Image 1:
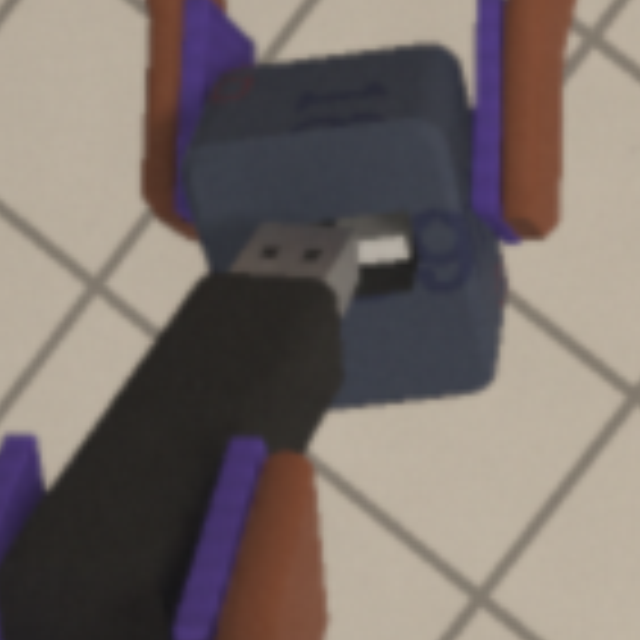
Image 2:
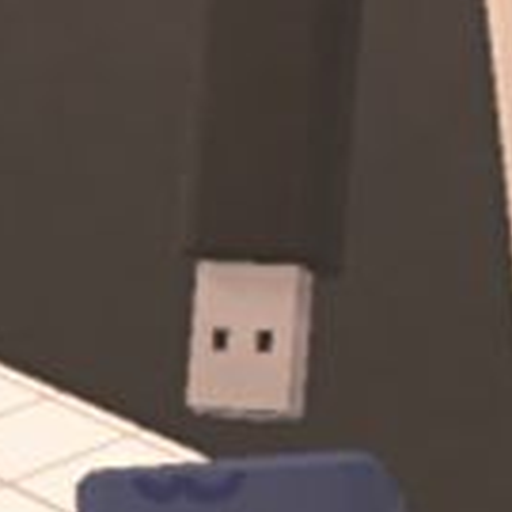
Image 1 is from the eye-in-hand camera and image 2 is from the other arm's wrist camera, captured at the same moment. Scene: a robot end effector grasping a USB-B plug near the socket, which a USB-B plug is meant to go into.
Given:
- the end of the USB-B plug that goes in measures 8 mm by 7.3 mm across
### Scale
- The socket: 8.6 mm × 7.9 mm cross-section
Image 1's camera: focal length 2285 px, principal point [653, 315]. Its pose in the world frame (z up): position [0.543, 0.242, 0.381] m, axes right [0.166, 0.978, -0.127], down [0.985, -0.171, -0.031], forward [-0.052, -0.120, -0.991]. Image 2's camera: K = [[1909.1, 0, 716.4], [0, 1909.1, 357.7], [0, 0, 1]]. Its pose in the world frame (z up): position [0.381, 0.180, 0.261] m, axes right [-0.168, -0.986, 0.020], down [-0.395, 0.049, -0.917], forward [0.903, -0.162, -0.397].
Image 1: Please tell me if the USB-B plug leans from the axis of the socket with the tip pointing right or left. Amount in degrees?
right, 8°
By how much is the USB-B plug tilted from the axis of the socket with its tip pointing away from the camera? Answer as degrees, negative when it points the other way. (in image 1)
1
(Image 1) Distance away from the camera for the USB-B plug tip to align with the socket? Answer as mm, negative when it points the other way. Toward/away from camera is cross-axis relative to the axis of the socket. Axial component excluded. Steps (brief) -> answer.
Image 1: tip at [313, 263], socket at [368, 256]
Image 2: tip at [250, 415], socket at [211, 479]
Let g be the gap along the axis, d the offset away from image 1's camera, and s the offset to the right in image 1
s ≈ -4.4 mm
In image 1 it looks 1.6 mm out along the axis: 0.52 g + 0.86 d + 0.02 s = 1.6
In image 2 it looks 5.0 mm out along the axis: 0.99 g - 0.11 d - 0.07 s = 5.0
Solving: g = 4.6 mm, d = -0.8 mm
=> 0.8
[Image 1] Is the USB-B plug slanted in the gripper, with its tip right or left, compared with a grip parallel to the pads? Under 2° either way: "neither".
right
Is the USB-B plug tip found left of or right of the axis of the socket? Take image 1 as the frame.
left
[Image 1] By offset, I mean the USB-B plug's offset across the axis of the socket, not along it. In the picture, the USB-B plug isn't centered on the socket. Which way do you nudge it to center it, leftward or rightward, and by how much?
Rightward, 4.4 mm
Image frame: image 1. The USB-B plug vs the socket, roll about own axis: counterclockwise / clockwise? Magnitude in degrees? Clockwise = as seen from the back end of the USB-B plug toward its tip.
clockwise, 8°
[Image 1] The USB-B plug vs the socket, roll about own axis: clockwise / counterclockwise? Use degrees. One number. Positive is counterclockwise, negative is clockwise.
-8
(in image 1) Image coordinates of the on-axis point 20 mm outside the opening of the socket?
[338, 384]
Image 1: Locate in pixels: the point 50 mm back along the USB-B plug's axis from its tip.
[100, 605]
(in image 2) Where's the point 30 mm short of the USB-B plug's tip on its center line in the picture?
[278, 51]
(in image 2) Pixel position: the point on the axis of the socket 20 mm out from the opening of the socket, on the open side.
[203, 240]
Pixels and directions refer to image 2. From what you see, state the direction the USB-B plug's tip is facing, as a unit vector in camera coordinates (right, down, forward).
[-0.05, 0.99, -0.10]
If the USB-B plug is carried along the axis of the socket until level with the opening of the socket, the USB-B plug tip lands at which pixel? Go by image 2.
[252, 472]
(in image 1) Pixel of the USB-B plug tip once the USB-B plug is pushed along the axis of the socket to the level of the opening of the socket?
[320, 235]
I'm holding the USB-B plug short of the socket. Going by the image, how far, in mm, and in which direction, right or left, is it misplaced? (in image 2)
3.2 mm, right
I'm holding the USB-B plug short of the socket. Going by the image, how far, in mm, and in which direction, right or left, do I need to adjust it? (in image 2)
3.2 mm, left
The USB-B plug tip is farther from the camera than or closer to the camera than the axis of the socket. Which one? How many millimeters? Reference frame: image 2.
closer, 3.1 mm
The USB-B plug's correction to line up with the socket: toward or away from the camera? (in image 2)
Away
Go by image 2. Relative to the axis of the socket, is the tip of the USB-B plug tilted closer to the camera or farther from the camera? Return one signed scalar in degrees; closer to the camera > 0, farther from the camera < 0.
-6
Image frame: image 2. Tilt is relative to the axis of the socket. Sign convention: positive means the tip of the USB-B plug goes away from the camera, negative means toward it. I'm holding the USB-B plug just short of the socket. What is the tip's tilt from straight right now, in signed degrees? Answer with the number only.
6
